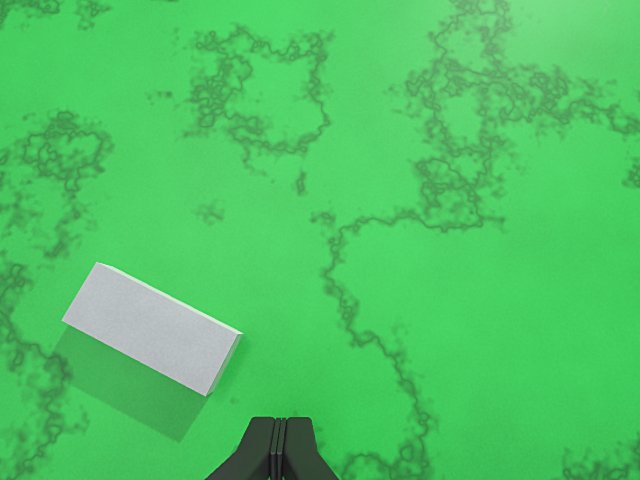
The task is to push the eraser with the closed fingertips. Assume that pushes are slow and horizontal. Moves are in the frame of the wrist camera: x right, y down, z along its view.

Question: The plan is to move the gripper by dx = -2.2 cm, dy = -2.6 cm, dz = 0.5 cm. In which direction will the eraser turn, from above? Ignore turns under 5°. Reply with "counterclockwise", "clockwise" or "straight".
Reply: counterclockwise

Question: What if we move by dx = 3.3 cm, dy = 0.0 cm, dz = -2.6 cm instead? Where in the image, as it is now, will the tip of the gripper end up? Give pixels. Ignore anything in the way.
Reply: (401, 477)
